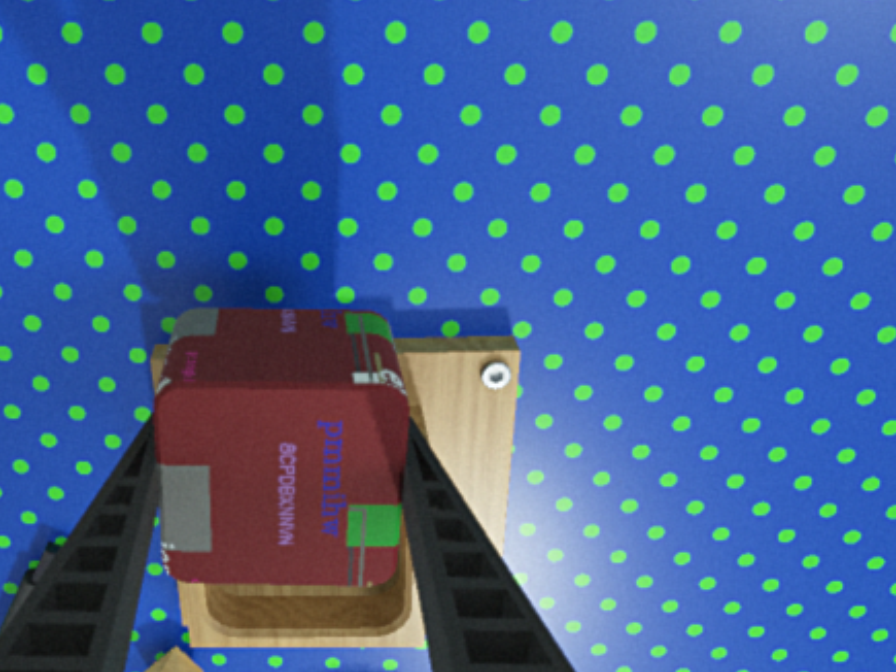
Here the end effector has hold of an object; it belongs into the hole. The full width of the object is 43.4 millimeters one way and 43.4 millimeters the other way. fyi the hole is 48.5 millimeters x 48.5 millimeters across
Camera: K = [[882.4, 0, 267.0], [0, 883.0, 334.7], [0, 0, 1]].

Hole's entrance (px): [302, 555]
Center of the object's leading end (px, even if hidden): [281, 402]
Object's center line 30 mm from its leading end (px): [280, 487]
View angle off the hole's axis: 40°
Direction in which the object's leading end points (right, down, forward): [0.02, -0.43, 0.90]
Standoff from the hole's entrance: 0.45 cm
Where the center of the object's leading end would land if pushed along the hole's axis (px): [281, 391]
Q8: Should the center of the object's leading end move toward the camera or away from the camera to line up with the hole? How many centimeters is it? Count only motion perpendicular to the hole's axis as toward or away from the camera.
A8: Away, 4.39 cm
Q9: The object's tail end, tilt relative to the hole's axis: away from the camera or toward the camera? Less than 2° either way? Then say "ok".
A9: ok
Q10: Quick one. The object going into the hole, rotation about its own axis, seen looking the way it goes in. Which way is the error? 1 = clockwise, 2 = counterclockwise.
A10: 1
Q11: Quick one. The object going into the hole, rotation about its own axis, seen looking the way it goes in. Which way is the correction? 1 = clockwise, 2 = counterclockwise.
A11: 2
